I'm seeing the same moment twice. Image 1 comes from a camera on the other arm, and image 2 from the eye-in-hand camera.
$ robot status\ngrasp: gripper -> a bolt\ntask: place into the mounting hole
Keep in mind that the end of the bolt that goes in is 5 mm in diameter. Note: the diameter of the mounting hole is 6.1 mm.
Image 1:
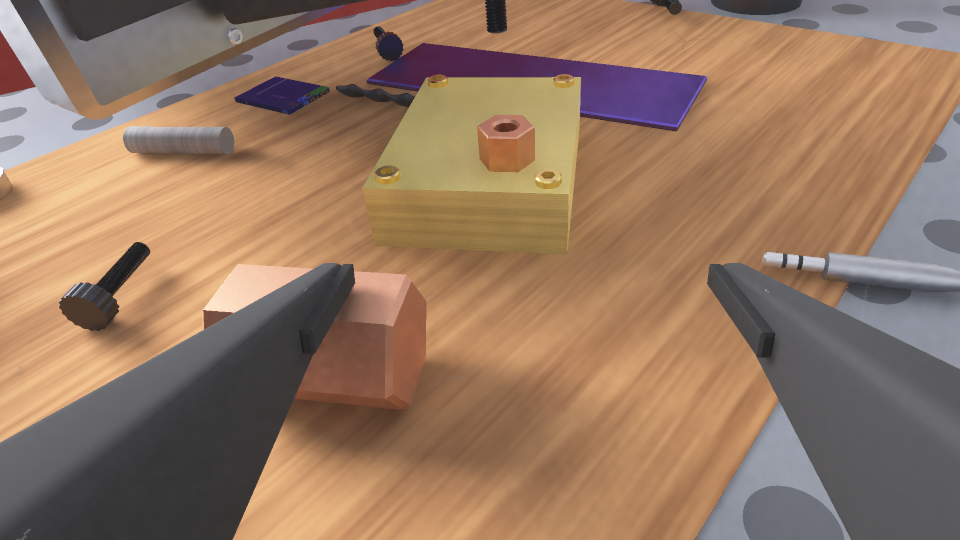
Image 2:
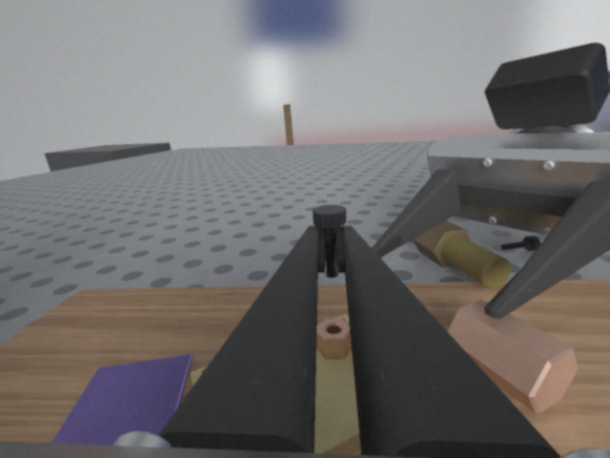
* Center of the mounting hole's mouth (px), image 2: [333, 328]
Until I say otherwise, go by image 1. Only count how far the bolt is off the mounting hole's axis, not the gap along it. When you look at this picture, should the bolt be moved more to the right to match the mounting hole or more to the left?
right
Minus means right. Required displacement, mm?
-1 mm
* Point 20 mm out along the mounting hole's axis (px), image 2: [331, 285]
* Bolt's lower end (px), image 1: [497, 30]
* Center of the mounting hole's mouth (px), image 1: [505, 125]
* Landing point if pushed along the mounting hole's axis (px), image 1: [502, 125]
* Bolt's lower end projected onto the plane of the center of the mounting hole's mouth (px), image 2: [334, 329]
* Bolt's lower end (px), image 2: [331, 275]
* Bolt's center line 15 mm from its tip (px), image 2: [330, 239]
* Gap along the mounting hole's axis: 25 mm
